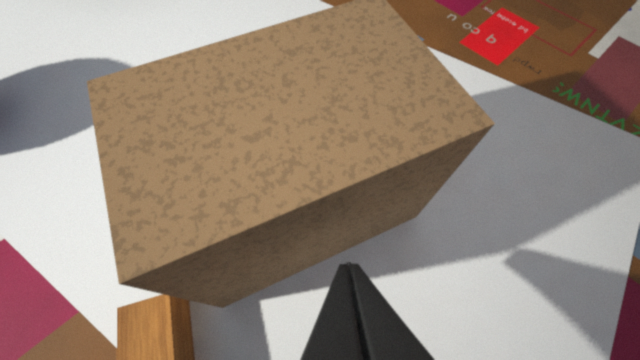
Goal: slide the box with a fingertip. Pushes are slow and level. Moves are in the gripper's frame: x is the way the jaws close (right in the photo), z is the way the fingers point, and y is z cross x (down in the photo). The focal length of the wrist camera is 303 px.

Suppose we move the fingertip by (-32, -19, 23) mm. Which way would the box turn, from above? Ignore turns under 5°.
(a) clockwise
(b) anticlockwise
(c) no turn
a

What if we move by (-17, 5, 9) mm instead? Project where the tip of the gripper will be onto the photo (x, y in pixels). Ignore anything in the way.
(301, 265)

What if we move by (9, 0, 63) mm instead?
(354, 190)

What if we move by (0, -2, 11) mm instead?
(345, 247)

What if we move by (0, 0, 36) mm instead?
(340, 216)

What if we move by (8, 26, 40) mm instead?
(354, 256)

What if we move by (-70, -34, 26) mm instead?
(158, 158)
